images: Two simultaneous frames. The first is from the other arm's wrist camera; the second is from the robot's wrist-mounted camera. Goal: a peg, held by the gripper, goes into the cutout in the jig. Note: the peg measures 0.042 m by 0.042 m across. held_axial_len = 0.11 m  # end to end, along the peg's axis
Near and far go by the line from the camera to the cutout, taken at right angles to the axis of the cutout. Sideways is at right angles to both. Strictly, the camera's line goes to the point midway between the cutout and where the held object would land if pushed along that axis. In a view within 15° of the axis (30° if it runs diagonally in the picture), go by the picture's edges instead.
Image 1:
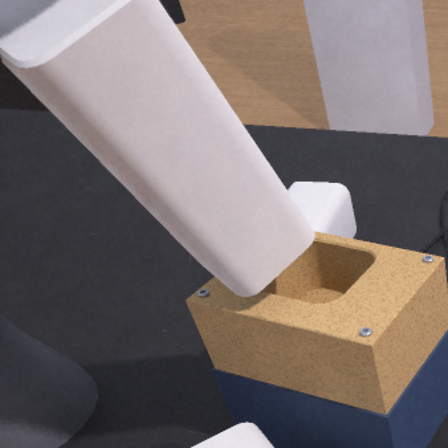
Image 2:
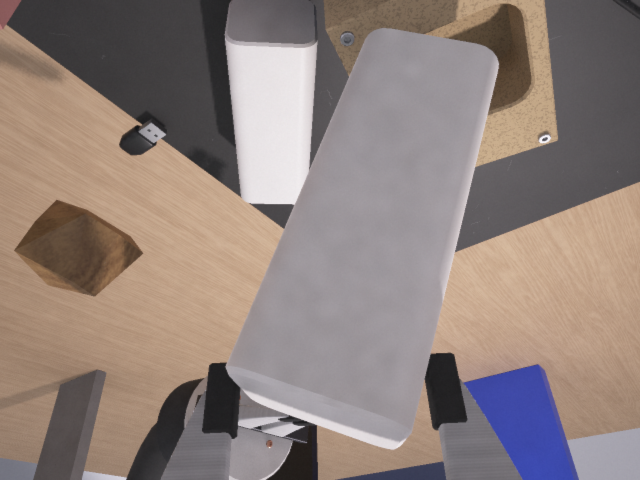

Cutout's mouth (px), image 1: (314, 268)
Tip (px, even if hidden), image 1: (256, 246)
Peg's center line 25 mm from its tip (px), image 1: (224, 206)
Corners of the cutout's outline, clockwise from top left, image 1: (242, 285), (300, 235), (381, 252), (330, 305)
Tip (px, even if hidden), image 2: (424, 86)
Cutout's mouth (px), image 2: (465, 75)
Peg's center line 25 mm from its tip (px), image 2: (405, 142)
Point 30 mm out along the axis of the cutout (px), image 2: (484, 130)
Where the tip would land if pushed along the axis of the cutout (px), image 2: (417, 57)
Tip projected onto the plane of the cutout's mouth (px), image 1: (267, 278)
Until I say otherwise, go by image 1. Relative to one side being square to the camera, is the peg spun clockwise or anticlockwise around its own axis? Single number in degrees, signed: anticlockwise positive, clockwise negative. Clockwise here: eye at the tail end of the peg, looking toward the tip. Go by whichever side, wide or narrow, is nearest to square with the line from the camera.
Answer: 9
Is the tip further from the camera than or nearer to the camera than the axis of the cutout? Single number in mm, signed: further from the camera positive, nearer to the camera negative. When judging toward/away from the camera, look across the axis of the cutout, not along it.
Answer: 0
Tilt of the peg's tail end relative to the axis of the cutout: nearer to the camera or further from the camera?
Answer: Nearer
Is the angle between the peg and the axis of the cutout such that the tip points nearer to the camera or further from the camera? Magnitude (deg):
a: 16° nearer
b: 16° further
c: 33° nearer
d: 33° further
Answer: b
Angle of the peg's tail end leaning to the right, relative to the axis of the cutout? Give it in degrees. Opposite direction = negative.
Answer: -16
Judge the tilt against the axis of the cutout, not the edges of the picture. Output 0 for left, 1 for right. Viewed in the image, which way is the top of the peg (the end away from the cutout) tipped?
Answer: 0
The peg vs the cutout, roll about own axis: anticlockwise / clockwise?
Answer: Clockwise
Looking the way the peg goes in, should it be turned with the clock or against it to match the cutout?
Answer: Against it
